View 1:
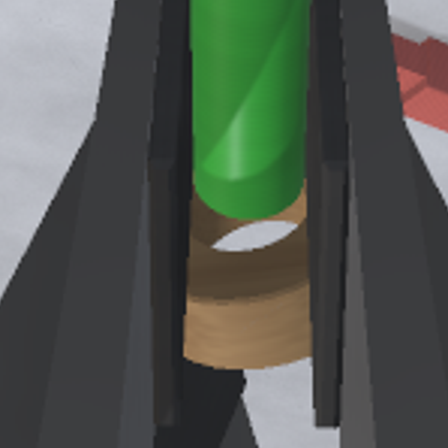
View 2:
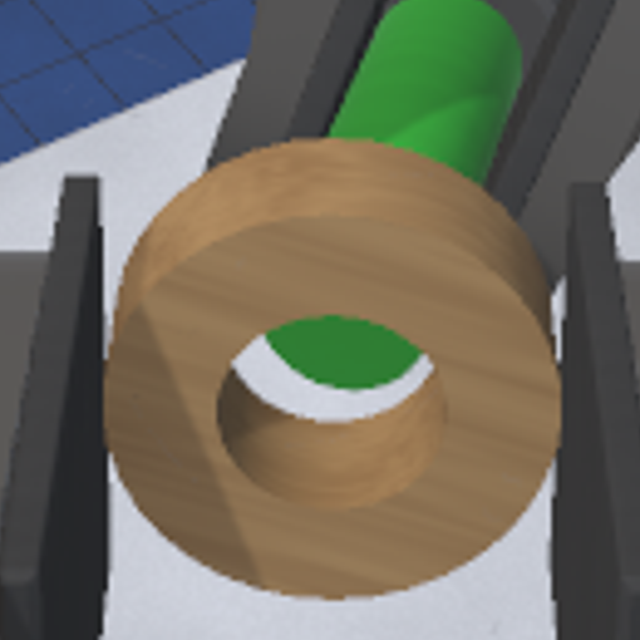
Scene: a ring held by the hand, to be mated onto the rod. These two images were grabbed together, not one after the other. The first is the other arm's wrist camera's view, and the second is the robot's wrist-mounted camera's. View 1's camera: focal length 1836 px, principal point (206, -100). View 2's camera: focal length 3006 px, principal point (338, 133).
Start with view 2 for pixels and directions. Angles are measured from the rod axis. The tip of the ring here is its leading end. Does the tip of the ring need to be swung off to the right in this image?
Yes.
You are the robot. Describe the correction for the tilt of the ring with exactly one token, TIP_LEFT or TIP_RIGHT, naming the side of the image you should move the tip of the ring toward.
TIP_RIGHT
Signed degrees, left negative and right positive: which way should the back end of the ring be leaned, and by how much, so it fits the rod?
-11.1°
